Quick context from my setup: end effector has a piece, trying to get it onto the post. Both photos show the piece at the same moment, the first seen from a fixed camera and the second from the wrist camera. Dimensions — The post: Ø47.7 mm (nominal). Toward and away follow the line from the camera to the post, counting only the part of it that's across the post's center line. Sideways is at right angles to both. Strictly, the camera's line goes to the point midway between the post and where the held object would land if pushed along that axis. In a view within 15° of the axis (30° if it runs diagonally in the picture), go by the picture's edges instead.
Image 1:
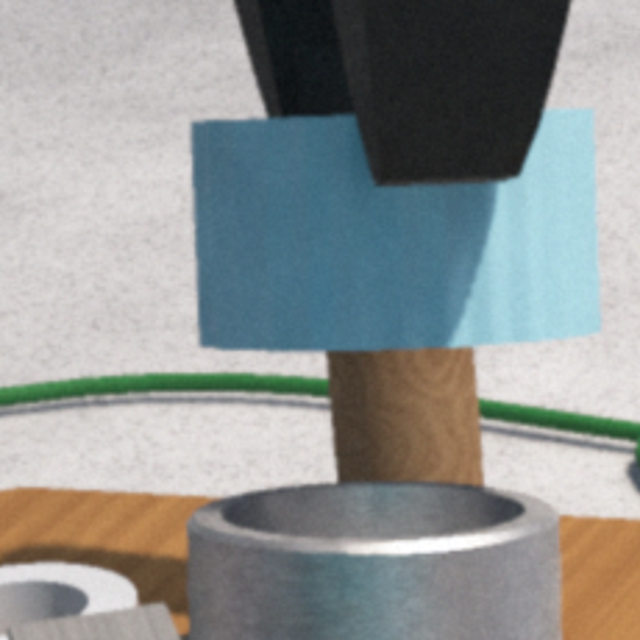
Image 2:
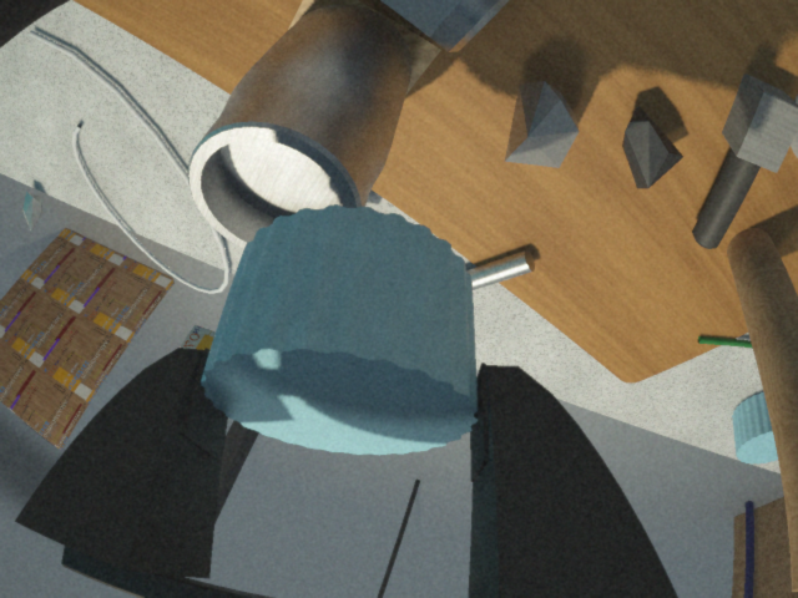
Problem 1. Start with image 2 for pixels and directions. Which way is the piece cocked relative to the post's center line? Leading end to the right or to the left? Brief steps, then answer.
Leading end at (354, 292)
20 mm back along its center line: (343, 371)
If it were straight, that would be at (335, 371)
The difference has a component of 7.2 px to the right
At about 4.84 px/mm, that's 7.2 / 4.84 = 1.5 mm
Its rear end leans asin(1.5 / 20) = 4° that way, so its leading end points to the left
=> left
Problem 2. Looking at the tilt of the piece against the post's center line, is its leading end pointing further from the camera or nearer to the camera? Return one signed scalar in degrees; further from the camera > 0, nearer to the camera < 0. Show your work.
Leading end at (354, 292)
20 mm back along its center line: (343, 371)
If it were straight, that would be at (335, 371)
The difference has a component of 1.7 px nearer to the camera
At about 2.14 px/mm, that's 1.7 / 2.14 = 0.8 mm
Its rear end leans asin(0.8 / 20) = 2° that way, so its leading end points further from the camera
=> 2
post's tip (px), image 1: (373, 511)
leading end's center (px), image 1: (400, 338)
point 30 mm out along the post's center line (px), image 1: (369, 278)
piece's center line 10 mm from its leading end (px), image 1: (397, 263)
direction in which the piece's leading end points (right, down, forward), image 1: [0.03, 1.00, 0.07]
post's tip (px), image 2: (269, 203)
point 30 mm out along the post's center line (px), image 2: (225, 298)
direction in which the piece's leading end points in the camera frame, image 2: [0.06, -0.81, 0.59]
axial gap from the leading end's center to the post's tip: 18.7 mm
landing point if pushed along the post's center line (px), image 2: (369, 234)
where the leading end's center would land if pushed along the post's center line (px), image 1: (402, 476)
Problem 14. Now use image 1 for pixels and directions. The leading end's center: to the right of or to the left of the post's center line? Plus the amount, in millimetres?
3.9 mm right
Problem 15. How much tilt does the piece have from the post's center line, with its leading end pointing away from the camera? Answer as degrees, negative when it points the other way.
-5
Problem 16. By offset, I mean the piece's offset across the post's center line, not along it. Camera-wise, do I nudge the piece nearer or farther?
nearer
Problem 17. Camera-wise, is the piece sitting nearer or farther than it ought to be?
farther
